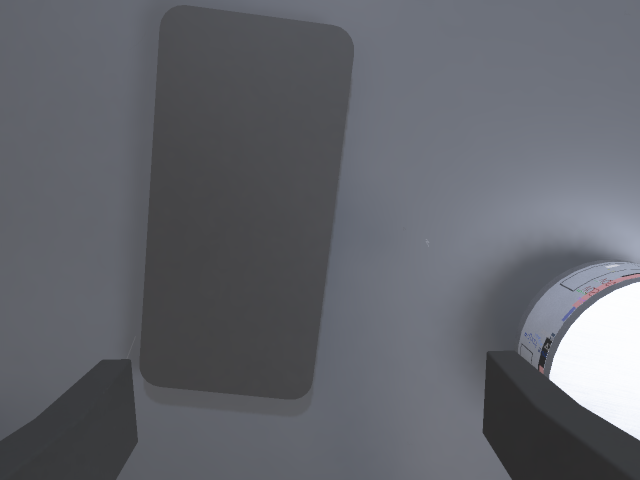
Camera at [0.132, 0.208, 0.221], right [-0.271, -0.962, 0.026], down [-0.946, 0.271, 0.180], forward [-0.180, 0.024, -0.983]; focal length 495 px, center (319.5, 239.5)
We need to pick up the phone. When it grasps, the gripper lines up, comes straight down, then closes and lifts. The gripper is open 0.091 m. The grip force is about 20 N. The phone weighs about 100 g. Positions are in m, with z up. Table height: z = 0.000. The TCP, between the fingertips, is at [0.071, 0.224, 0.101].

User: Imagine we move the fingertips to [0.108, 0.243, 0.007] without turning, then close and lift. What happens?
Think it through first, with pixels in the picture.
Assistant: Open fingertips: [137, 227] and [347, 224]
Their height above the table: 0.007 m
Way in: clear.
The fingers overlap it by 0.003 m from their tips.
Width at the pads: 0.081 m
Once gripped, the pads press on it about 5° from head-on.
Weight: about 100 g
Center of mass: [242, 215], 0.005 m horizontally from the middle of where it's gripped
The pads can hold that.
Answer: It's held firmly, and lifts cleanly.
